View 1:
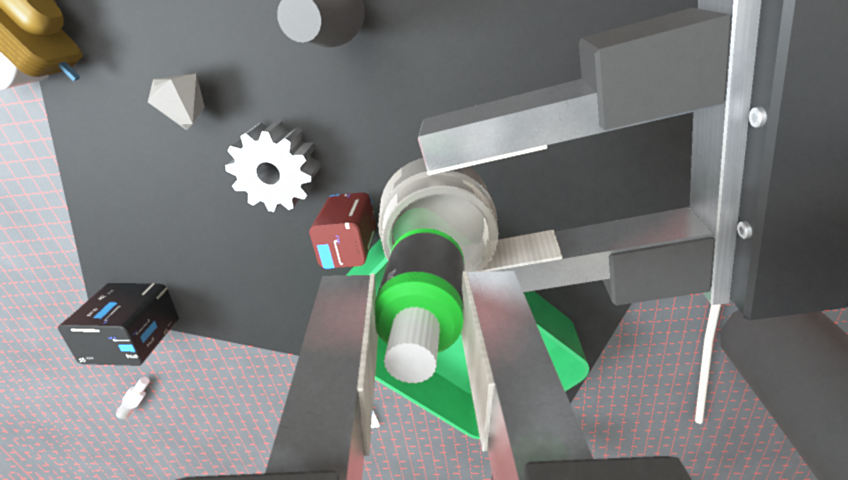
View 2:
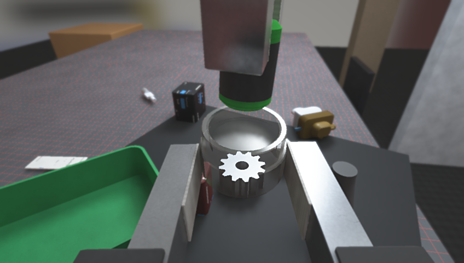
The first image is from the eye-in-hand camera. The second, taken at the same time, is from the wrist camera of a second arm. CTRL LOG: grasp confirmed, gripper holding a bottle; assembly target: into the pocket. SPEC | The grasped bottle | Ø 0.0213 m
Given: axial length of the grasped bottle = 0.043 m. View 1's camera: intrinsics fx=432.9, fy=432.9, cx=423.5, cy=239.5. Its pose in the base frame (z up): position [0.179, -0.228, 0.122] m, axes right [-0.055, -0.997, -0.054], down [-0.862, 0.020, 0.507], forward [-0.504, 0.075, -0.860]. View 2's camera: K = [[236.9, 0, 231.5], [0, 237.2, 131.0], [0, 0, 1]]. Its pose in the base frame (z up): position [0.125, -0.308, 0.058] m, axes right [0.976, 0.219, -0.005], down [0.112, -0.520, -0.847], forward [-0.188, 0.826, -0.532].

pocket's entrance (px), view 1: (440, 240)
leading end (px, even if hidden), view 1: (427, 258)
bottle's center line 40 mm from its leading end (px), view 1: (411, 352)
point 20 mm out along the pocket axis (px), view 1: (446, 276)
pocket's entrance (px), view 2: (243, 125)
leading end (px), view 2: (244, 102)
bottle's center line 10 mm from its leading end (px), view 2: (246, 78)
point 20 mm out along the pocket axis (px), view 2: (245, 81)
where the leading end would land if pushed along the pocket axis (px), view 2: (243, 118)
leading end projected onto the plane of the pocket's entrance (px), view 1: (426, 244)
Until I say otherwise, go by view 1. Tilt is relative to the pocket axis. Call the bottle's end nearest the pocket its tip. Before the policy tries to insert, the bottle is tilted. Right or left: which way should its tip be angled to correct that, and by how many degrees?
Left, 8 degrees
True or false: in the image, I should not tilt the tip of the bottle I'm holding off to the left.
False
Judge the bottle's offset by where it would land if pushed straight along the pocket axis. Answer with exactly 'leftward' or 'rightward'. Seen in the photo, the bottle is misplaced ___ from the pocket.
leftward
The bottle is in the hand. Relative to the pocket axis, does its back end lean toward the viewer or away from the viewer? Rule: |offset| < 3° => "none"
none
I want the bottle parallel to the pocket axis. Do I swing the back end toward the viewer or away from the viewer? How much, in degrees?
away, 2°
